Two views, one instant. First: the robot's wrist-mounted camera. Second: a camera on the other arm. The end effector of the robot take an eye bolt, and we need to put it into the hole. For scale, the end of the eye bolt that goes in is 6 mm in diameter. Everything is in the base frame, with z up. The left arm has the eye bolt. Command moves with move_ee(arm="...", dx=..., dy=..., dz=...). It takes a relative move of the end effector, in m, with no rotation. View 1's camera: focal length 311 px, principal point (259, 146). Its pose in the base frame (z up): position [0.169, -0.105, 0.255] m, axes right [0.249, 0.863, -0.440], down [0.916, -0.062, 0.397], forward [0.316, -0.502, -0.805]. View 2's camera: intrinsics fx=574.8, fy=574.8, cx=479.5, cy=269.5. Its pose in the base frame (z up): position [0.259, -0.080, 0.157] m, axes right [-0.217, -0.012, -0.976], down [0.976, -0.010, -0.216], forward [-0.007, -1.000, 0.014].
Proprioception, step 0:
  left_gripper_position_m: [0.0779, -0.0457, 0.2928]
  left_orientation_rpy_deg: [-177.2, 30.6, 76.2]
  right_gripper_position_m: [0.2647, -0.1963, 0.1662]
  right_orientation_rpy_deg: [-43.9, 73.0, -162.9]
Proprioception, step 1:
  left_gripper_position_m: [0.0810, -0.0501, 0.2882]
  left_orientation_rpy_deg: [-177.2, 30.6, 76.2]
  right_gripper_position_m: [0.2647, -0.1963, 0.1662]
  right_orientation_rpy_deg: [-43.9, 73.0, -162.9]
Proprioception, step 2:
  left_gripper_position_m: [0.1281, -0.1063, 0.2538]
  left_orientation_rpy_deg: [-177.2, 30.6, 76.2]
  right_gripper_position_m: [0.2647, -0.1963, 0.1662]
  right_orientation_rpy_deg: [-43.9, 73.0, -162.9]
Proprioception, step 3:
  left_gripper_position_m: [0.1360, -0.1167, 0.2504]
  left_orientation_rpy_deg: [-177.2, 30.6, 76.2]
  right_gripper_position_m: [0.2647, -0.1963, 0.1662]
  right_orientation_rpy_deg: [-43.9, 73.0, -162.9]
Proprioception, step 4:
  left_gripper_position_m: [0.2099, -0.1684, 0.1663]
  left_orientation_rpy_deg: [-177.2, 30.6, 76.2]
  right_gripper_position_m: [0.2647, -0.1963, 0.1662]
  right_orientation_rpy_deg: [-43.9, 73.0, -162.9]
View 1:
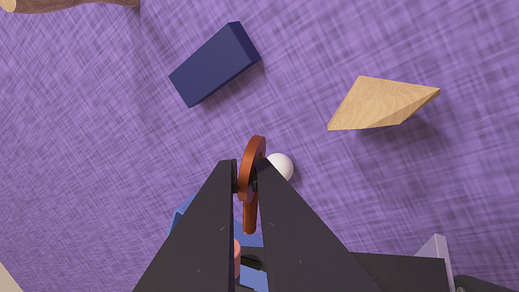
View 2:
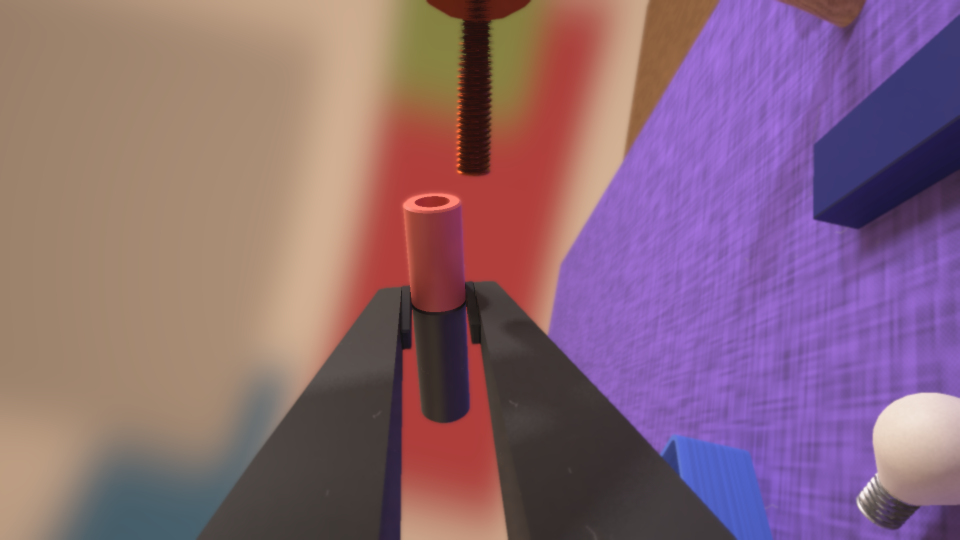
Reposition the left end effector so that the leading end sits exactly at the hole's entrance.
move_ee(arm="left", dx=0.0054, dy=-0.0085, dz=0.0068)
